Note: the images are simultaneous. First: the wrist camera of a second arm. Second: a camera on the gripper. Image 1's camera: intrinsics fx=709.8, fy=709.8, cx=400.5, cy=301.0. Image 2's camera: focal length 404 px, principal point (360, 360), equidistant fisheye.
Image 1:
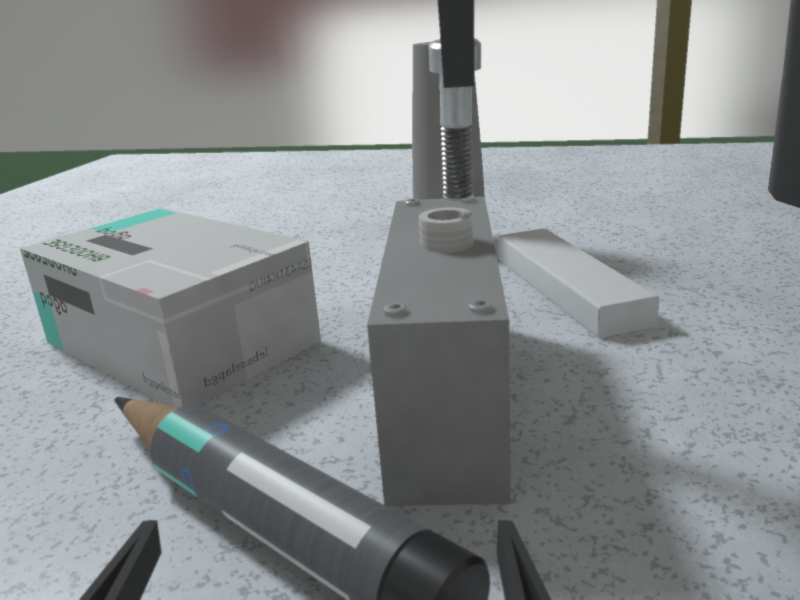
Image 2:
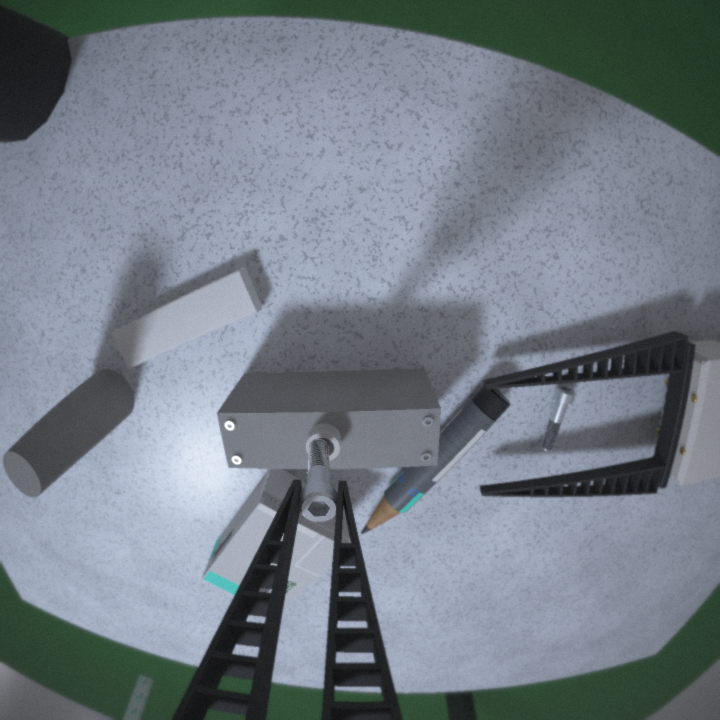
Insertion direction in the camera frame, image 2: [0.00, -0.34, 0.94]
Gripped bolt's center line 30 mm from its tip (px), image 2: (318, 492)
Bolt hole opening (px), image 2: (322, 447)
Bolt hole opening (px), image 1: (445, 214)
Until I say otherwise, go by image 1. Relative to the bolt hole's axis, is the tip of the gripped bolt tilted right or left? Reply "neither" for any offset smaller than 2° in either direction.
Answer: neither
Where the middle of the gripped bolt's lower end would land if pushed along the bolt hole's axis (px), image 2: (319, 440)
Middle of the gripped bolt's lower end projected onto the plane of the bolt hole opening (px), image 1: (458, 213)
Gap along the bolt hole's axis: 5 mm
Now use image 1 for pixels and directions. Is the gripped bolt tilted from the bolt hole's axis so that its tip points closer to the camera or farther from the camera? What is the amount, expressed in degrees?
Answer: Farther, 5°
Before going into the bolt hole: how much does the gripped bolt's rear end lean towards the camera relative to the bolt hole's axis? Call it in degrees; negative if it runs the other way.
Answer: 5
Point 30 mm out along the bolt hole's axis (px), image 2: (315, 493)
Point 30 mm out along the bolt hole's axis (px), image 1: (440, 96)
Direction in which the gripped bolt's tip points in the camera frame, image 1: [0.06, 0.88, 0.47]
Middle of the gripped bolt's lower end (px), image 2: (318, 446)
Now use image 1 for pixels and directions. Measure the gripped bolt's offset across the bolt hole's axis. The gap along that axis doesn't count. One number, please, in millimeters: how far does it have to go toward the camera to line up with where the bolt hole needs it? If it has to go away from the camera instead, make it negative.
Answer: +1 mm
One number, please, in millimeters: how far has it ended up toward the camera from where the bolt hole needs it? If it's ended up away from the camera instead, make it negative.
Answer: -1 mm
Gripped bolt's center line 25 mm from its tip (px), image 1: (455, 98)
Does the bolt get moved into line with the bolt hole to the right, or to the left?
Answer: left
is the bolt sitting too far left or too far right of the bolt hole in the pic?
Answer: too far right
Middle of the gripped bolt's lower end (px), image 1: (457, 196)
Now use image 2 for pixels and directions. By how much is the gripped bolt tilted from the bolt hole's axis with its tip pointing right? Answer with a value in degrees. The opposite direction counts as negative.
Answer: -5
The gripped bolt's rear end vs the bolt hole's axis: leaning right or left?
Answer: Right
